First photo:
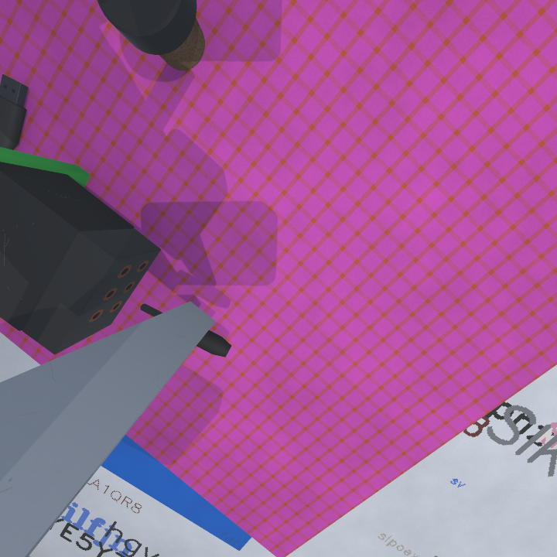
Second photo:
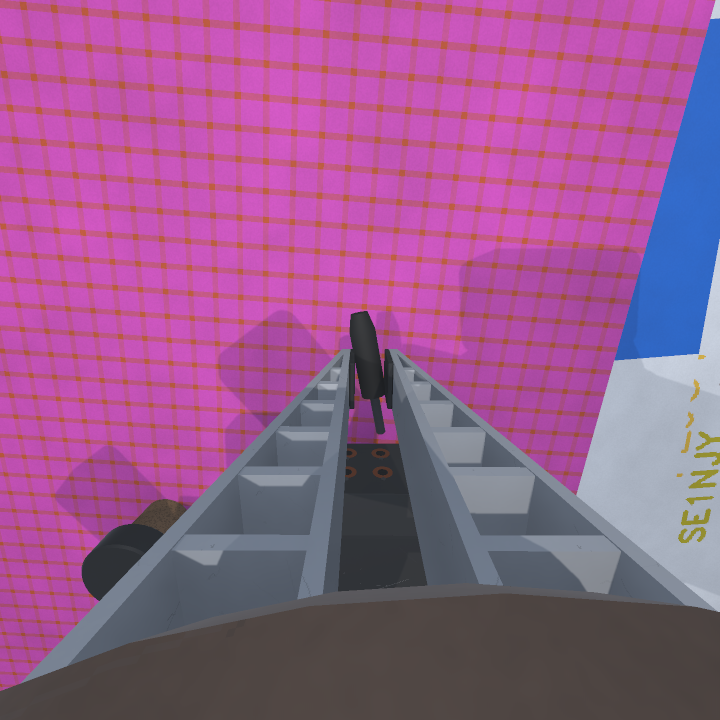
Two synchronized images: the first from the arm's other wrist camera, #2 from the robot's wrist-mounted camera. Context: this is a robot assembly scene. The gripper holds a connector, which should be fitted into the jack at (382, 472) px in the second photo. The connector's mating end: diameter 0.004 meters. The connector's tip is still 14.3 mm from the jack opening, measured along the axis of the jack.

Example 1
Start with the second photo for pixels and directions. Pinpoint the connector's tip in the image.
[381, 433]

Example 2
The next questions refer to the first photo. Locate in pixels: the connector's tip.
[142, 306]

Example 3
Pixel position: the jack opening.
[110, 294]

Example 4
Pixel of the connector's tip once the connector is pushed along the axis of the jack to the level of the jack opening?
[120, 289]

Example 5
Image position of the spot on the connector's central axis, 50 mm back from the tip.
[224, 349]

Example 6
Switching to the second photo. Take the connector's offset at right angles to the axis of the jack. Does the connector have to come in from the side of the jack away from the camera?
Yes

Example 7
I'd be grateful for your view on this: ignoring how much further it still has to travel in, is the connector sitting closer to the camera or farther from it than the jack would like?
farther

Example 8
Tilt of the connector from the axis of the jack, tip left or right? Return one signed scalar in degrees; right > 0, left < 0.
11

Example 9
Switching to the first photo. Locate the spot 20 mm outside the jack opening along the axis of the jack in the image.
[141, 318]

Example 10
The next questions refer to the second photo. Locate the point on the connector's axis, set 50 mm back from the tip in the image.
[360, 319]

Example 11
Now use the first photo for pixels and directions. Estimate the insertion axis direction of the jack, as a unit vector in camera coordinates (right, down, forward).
[-0.78, -0.62, -0.06]

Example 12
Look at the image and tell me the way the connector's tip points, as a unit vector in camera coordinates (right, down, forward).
[-0.88, -0.47, -0.03]

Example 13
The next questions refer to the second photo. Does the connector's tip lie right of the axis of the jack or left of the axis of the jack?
left

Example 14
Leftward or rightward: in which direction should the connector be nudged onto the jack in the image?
Rightward

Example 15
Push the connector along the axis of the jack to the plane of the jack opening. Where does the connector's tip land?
[380, 462]

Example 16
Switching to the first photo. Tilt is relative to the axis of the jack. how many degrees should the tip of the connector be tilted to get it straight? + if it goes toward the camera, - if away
+6°

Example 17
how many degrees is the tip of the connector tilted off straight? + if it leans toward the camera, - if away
-6°
